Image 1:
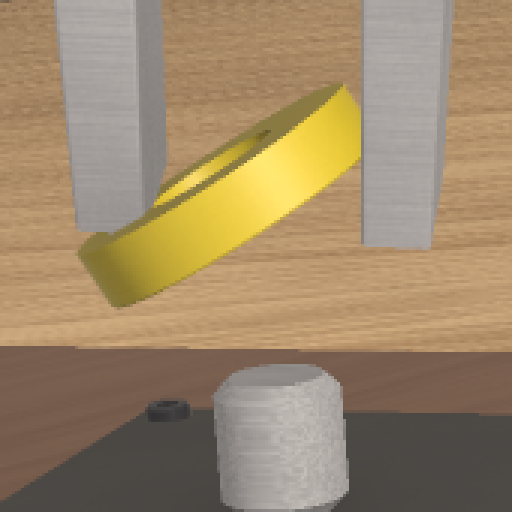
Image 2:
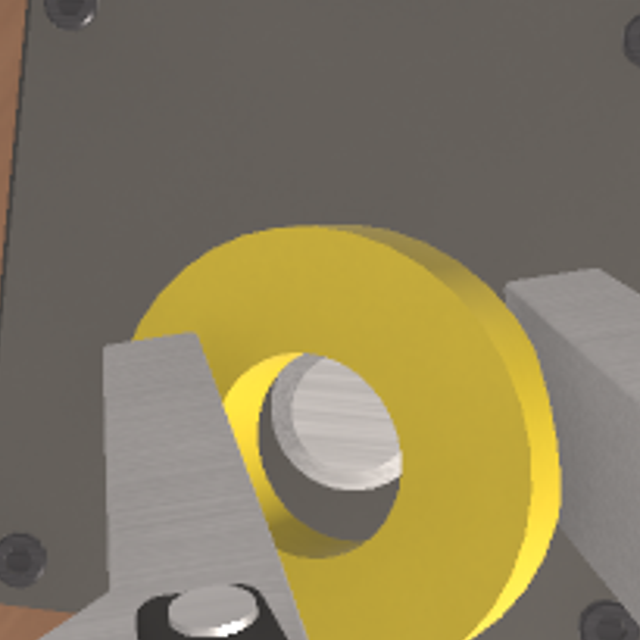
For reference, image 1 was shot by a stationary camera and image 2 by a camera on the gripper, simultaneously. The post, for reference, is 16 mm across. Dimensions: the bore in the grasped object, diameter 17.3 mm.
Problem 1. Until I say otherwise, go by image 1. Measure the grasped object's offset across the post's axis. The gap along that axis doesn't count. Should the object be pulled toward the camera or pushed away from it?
pushed

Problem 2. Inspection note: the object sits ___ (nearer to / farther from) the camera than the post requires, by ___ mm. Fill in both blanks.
Nearer to, 1 mm

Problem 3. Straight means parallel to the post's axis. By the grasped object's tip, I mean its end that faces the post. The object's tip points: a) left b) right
b

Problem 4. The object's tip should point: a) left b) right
a

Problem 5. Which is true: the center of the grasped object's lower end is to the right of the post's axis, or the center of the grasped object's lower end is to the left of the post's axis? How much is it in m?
left, 0.002 m

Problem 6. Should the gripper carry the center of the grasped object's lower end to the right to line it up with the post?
yes

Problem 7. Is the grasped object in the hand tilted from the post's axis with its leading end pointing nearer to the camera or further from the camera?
nearer
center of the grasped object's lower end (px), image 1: (245, 222)
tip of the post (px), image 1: (275, 375)
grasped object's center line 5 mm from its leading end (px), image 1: (223, 188)
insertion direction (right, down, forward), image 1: [0.06, 0.97, 0.23]
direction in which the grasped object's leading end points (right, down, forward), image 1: [0.53, 0.83, 0.19]
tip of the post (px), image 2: (352, 411)
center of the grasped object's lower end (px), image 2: (344, 442)
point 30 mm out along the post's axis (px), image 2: (371, 427)
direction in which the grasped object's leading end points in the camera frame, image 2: [0.60, -0.03, 0.80]
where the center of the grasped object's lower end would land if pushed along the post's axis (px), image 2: (335, 430)
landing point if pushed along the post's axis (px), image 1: (258, 379)

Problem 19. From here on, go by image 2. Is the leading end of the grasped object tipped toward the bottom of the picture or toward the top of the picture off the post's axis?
up

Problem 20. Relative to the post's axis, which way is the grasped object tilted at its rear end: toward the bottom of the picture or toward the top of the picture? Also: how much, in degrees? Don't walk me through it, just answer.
down, 5 degrees
